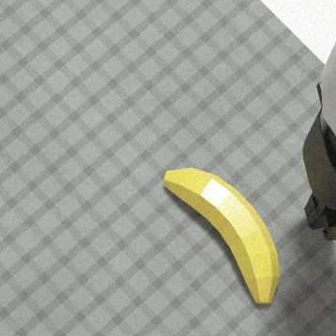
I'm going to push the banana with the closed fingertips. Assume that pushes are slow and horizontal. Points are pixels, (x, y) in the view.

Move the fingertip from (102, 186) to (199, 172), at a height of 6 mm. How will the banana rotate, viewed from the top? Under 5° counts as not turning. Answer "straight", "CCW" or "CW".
CW
